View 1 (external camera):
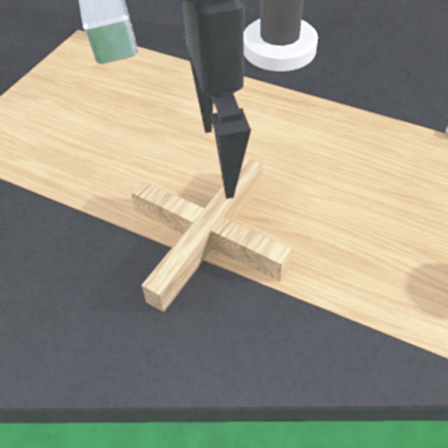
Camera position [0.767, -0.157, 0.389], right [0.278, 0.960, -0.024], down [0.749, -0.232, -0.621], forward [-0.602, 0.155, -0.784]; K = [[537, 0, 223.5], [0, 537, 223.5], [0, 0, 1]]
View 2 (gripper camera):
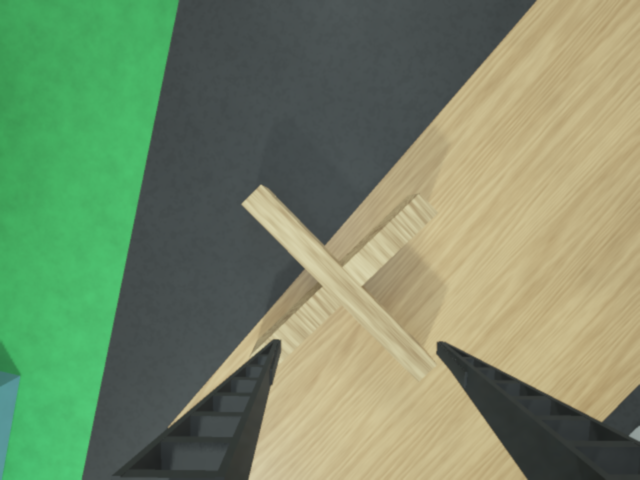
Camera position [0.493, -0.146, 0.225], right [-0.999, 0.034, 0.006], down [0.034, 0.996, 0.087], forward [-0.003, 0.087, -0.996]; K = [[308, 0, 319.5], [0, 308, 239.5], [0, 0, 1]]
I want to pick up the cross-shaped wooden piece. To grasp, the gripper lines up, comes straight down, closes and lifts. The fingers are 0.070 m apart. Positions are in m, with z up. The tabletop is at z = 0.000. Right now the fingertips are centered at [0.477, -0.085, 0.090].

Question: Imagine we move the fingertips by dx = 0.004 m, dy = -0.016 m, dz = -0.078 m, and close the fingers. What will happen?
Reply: It's held firmly, and lifts cleanly.
